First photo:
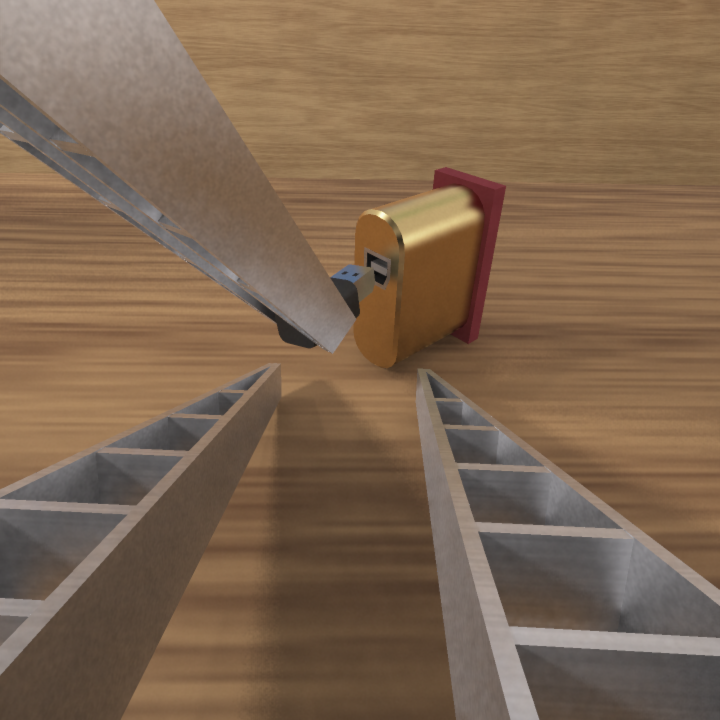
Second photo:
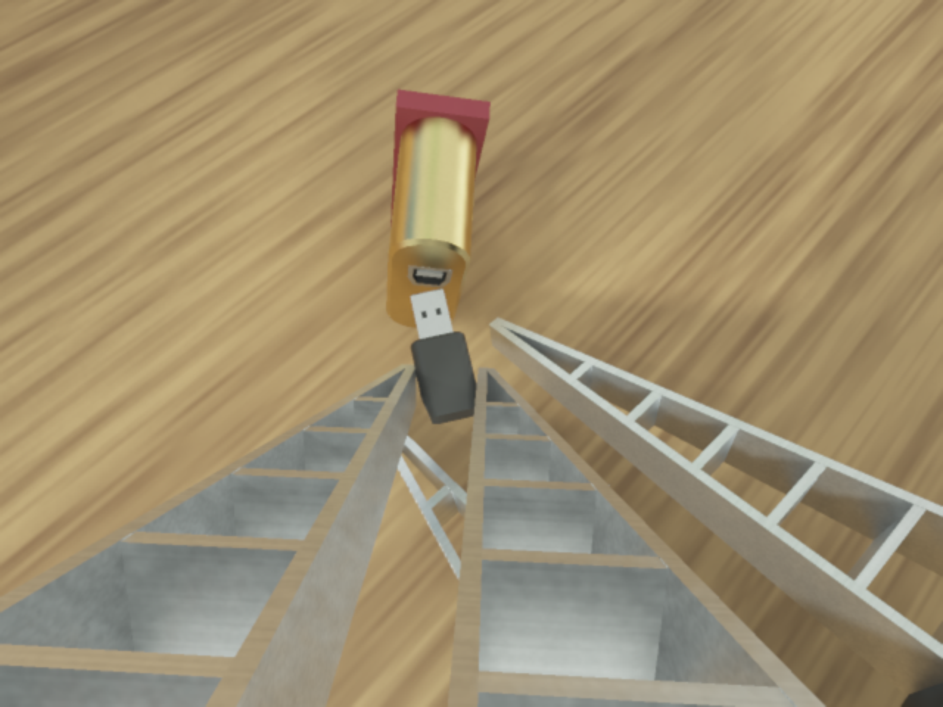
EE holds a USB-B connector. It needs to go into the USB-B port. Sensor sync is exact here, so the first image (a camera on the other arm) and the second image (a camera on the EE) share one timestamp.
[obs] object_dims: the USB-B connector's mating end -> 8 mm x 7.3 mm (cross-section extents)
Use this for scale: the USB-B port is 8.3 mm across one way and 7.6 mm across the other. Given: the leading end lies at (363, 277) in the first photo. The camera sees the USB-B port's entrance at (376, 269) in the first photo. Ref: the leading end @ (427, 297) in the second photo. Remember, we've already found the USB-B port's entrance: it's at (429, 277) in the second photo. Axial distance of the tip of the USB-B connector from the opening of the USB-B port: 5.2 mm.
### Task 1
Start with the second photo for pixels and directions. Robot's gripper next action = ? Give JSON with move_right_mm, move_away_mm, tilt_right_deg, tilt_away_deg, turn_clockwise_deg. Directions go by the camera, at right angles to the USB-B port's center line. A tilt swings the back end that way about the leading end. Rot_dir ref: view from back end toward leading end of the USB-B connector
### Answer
{"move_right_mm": 0.0, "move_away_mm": -0.9, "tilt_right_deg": -16, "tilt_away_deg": -1, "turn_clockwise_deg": 9}
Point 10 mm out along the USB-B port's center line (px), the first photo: (349, 280)
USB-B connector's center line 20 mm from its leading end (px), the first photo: (320, 309)
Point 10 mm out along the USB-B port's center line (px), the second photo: (426, 313)
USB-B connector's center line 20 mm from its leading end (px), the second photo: (444, 373)
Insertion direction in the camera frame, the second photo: [0.05, -0.93, 0.36]
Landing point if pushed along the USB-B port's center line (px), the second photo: (429, 278)
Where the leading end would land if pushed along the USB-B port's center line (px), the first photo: (376, 272)
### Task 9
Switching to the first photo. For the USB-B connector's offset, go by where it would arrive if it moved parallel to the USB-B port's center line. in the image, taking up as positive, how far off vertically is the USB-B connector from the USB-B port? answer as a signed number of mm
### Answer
-1 mm
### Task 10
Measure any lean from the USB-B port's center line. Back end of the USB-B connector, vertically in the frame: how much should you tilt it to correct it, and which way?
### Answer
10°, up
